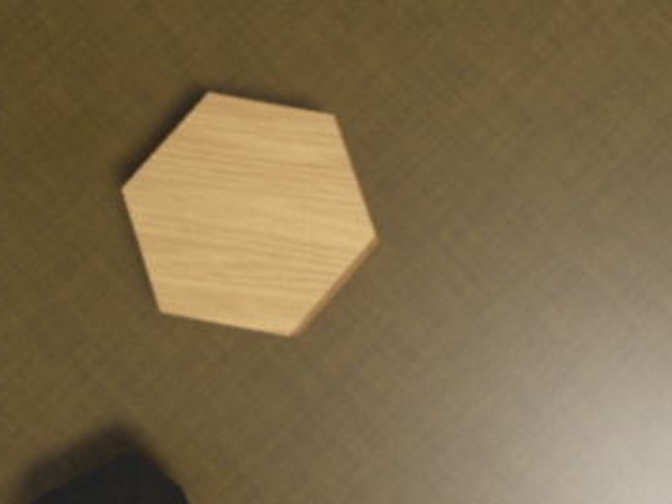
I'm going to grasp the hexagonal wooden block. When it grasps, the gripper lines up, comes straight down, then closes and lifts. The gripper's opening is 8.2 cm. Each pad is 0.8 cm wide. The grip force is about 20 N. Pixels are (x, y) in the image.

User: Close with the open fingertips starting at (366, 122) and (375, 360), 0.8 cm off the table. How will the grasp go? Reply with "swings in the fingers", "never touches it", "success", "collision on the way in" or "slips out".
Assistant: slips out
